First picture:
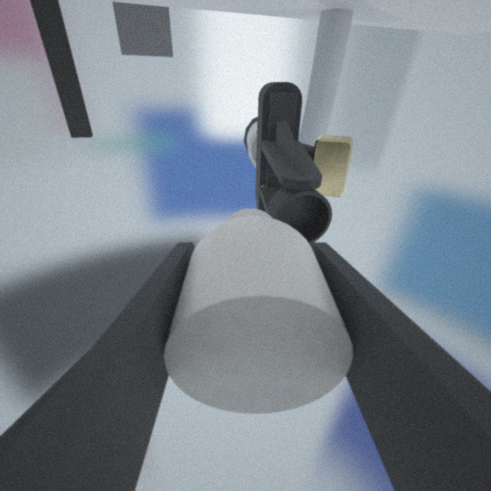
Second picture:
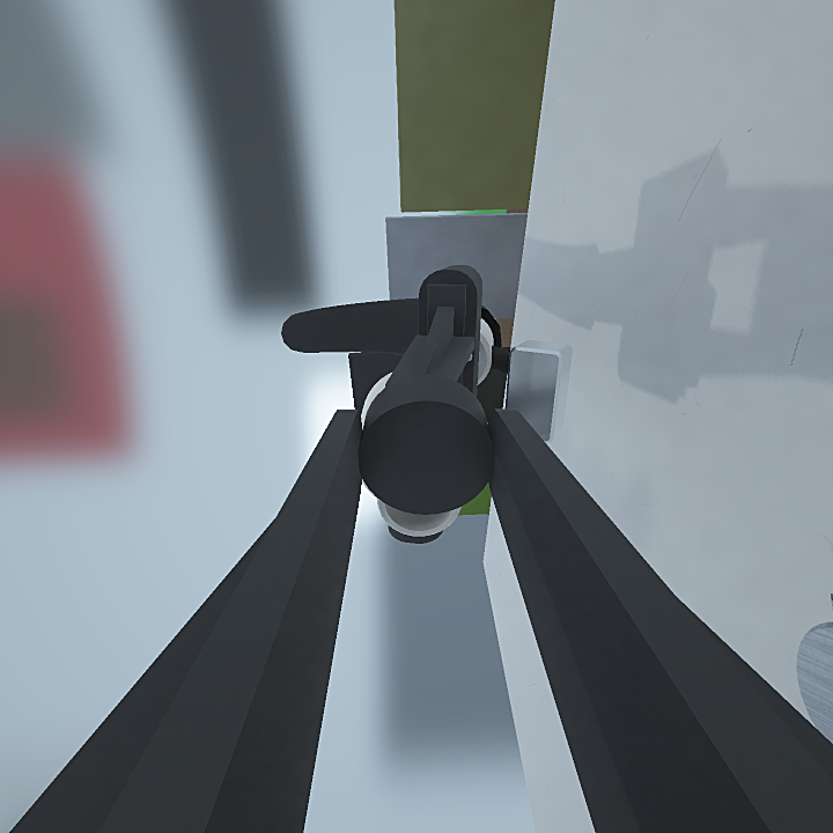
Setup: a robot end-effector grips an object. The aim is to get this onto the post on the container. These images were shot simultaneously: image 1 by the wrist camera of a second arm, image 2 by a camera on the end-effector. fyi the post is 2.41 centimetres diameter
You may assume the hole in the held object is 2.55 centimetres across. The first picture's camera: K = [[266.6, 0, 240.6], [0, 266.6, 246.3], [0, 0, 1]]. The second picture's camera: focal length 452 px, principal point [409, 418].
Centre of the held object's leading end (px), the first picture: [303, 220]
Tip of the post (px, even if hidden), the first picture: [250, 232]
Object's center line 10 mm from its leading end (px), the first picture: [296, 212]
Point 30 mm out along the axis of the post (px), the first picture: [248, 206]
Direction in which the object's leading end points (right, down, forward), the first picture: [0.15, 0.50, -0.85]
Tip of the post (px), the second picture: [419, 501]
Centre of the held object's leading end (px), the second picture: [425, 430]
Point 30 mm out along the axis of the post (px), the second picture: [423, 573]
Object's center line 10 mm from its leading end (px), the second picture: [425, 453]
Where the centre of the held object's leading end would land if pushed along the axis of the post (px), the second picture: [423, 415]
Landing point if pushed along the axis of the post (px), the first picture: [307, 231]

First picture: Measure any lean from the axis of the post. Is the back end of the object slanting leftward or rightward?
It slants leftward.

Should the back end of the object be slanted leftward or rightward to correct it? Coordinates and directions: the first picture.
It should be slanted rightward.

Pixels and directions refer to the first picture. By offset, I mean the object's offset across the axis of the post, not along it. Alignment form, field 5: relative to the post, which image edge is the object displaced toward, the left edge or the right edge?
Right edge

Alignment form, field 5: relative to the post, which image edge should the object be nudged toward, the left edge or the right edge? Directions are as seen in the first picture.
Left edge
